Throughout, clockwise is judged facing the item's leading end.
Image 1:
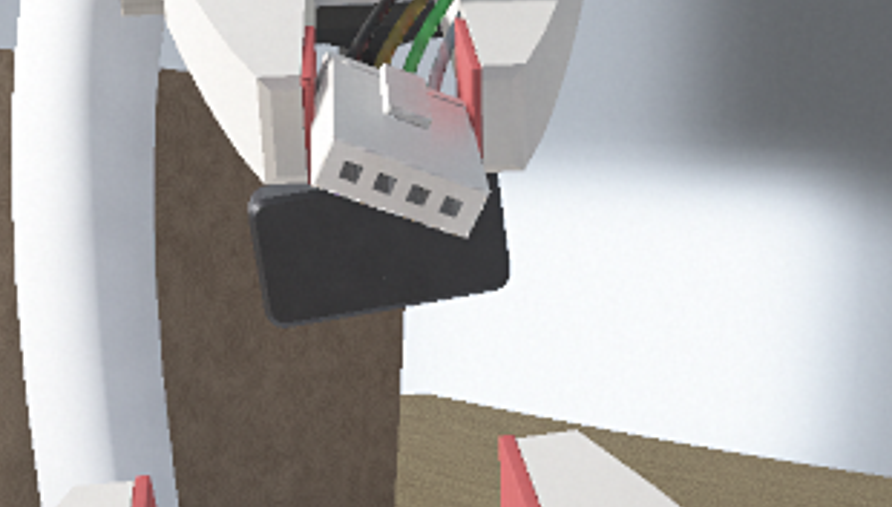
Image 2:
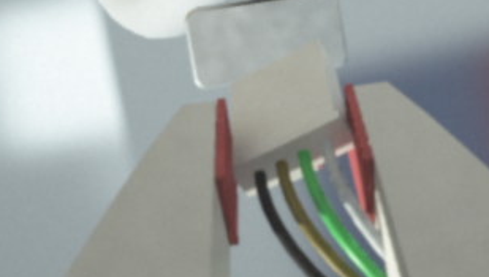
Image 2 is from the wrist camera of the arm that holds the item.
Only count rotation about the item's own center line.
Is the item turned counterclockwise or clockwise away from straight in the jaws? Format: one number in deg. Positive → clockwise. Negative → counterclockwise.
25
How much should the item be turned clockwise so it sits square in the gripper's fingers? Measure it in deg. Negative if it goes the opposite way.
-25
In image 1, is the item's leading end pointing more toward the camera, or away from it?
toward
